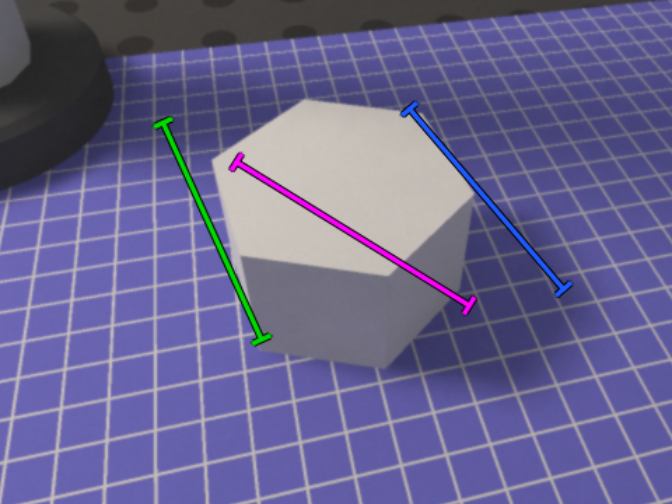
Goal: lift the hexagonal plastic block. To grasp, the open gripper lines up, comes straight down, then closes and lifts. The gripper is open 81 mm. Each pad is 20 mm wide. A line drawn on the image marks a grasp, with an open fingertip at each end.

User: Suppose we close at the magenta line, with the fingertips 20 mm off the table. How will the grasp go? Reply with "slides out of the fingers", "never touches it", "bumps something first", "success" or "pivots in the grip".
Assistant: success
